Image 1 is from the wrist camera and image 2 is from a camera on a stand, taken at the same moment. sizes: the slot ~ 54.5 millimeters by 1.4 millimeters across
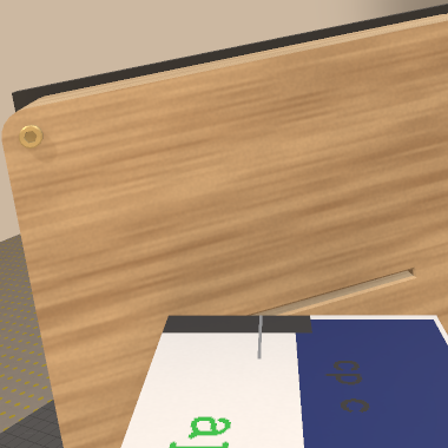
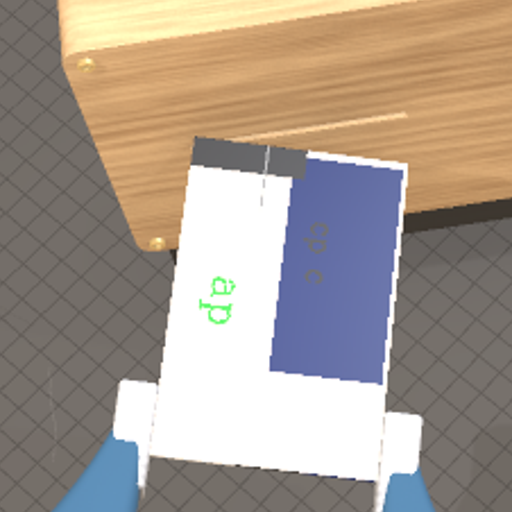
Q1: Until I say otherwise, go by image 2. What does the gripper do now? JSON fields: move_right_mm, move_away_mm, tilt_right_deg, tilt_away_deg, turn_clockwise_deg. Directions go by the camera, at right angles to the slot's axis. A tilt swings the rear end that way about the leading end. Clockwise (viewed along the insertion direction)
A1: {"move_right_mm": -0.2, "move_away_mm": -0.1, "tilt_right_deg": 12, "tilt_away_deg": 0, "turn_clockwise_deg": -11}
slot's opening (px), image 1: (294, 307)
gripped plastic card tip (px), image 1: (302, 317)
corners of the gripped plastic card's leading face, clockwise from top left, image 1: (175, 315), (429, 315), (429, 319), (175, 319)
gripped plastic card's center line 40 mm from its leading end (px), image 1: (313, 427)
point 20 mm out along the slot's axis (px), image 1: (320, 345)
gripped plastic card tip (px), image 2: (301, 150)
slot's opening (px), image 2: (298, 130)
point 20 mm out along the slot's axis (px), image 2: (307, 200)
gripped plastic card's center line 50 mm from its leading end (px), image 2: (280, 330)
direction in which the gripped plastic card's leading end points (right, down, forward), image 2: [0.07, -0.90, 0.44]
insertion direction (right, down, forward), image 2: [-0.14, -0.89, 0.44]
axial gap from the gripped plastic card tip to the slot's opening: 5.7 mm
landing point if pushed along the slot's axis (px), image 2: (299, 130)
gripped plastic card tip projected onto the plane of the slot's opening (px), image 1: (295, 307)
